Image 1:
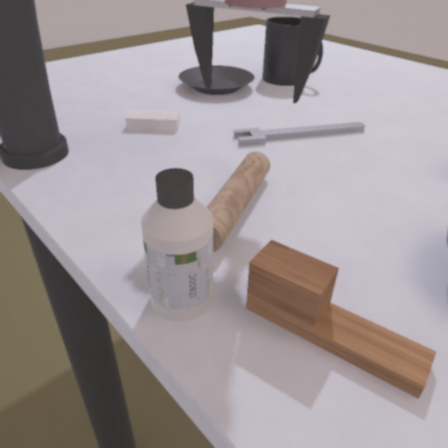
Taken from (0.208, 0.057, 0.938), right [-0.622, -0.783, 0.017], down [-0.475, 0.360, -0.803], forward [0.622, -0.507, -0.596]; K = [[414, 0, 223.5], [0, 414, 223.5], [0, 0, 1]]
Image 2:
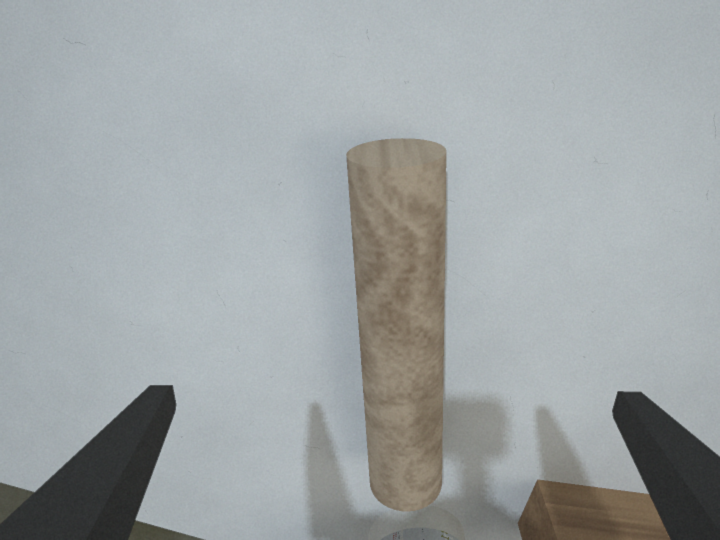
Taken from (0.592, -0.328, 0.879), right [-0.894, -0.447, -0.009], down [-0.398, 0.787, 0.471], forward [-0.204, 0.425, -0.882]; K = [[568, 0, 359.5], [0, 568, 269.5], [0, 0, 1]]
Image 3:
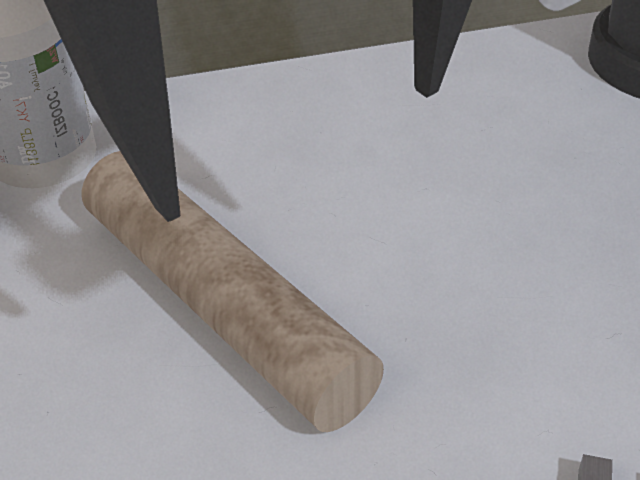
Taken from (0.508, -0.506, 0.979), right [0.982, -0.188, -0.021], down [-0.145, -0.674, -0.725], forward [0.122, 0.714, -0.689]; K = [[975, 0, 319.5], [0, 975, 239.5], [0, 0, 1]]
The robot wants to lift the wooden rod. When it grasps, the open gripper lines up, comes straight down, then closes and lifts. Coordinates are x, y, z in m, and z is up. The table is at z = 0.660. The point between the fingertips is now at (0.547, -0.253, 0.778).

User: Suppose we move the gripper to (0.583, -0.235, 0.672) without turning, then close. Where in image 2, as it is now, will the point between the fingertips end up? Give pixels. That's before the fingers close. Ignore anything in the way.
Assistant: (281, 217)

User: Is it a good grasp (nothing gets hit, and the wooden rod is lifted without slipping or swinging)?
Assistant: No.

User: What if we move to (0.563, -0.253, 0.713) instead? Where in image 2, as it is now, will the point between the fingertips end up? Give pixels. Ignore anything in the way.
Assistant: (343, 246)

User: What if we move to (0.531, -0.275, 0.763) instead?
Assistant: (492, 318)

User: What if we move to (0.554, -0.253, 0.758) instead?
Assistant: (365, 337)

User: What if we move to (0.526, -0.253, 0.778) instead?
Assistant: (473, 429)

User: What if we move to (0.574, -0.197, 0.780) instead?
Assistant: (201, 520)

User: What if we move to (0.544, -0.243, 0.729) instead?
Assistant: (380, 320)

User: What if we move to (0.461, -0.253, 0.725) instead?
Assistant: (609, 383)

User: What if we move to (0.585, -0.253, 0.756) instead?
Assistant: (256, 285)
